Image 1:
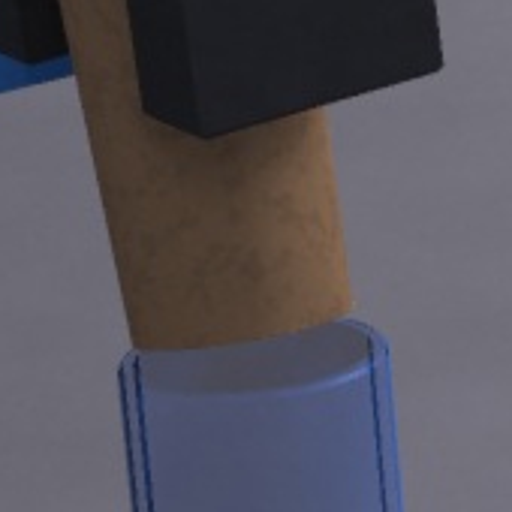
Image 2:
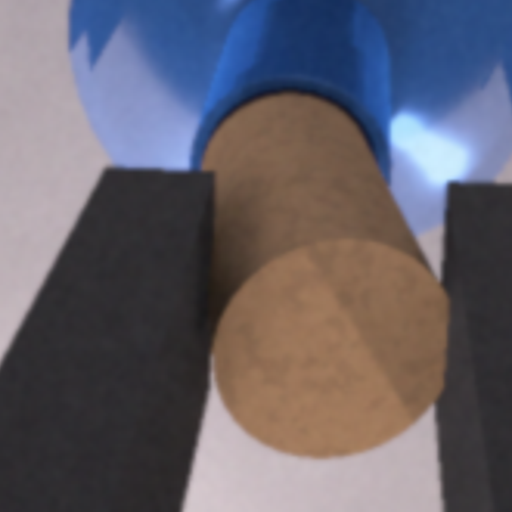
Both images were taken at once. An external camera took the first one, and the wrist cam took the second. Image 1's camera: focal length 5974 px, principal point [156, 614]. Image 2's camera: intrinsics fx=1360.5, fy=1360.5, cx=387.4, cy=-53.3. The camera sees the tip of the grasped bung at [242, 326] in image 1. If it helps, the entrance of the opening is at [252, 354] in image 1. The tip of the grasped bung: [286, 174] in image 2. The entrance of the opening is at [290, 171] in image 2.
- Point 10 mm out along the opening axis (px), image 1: [242, 246]
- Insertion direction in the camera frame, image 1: [0.10, 0.93, 0.34]
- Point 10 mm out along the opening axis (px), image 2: [285, 208]
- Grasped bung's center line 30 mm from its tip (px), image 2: [323, 305]
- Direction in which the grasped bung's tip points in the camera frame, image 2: [-0.19, -0.26, 0.95]
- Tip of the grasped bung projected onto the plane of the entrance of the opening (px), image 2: [287, 164]
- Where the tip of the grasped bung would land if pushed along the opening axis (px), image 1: [245, 357]
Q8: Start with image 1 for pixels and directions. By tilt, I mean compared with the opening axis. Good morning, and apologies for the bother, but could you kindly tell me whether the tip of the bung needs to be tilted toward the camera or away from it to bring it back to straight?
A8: Away
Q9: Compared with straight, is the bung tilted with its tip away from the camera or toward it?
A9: It's tilted with its tip toward the camera.
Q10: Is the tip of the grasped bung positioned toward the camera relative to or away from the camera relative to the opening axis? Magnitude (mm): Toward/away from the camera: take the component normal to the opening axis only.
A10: Toward, 0.7 mm
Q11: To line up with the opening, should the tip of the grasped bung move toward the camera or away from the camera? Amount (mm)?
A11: Away, 0.7 mm
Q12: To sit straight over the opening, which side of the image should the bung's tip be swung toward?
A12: Left
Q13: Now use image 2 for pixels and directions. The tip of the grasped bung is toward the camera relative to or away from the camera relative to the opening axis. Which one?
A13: Toward
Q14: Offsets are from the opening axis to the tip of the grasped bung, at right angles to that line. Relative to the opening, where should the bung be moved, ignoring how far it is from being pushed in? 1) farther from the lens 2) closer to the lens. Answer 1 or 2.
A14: 1
